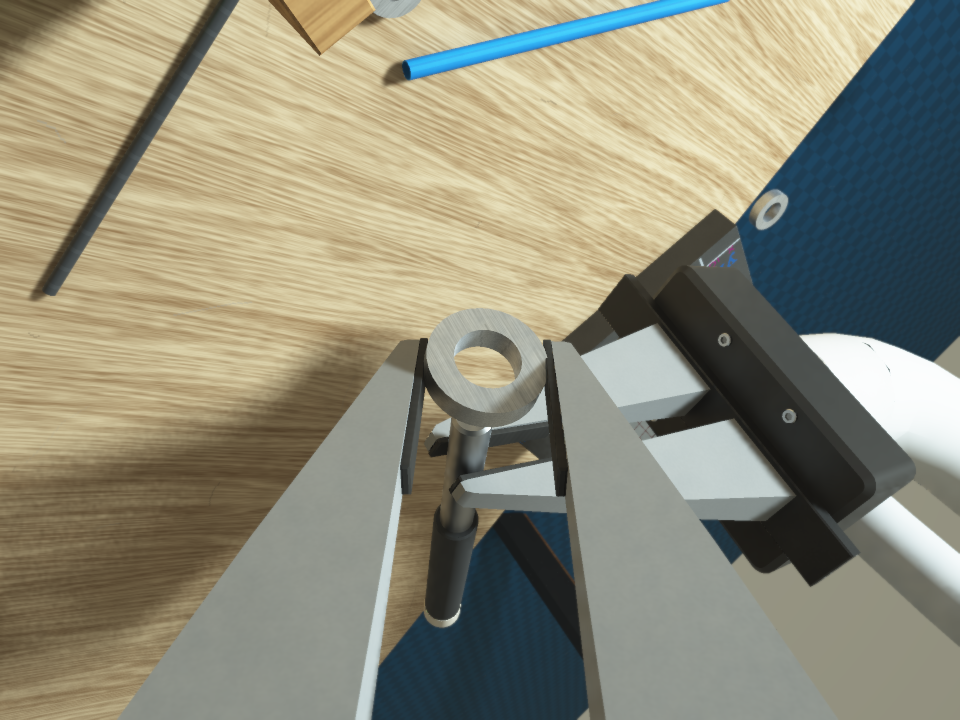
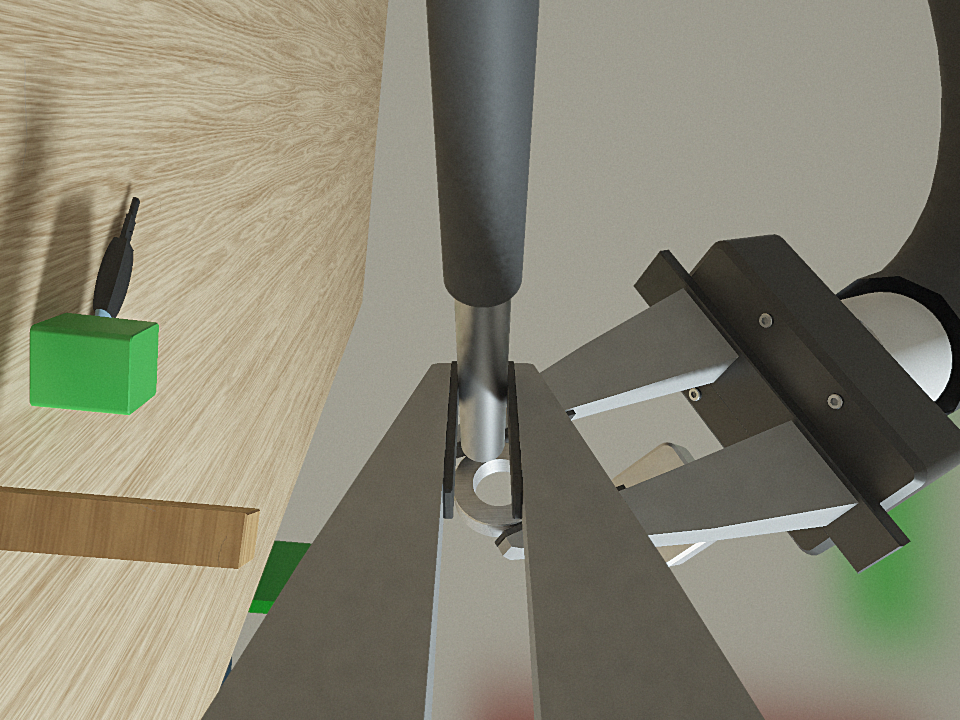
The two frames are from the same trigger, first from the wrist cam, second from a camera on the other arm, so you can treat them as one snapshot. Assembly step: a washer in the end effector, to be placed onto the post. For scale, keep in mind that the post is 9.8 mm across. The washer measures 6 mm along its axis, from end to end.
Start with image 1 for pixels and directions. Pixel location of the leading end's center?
[482, 374]
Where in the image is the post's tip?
[472, 416]
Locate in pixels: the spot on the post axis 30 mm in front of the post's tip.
[485, 337]
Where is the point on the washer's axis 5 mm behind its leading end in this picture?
[487, 361]
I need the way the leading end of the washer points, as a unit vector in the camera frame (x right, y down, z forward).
[-0.20, 0.54, 0.82]
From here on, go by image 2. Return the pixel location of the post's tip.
[482, 444]
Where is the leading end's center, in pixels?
[499, 482]
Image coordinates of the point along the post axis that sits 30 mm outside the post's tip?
[482, 500]
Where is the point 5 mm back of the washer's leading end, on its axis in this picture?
[500, 492]
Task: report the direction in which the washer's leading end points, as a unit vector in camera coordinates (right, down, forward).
[-0.08, -0.63, -0.77]
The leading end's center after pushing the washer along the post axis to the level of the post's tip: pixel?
[501, 435]
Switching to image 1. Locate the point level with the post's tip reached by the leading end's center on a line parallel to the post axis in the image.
[472, 434]
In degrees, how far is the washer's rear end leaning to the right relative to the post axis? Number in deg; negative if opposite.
6
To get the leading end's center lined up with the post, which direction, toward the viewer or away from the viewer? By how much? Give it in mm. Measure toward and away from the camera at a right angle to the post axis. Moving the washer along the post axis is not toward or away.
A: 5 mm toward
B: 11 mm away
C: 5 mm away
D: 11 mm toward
C
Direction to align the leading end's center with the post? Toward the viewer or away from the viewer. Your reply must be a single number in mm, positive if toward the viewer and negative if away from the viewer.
-5
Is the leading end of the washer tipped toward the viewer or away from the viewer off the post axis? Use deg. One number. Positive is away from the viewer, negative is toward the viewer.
1
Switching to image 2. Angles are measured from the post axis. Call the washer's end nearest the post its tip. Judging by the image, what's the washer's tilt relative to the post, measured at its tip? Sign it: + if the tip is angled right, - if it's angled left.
-5°
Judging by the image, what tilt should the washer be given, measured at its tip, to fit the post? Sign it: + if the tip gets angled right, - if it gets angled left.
5°
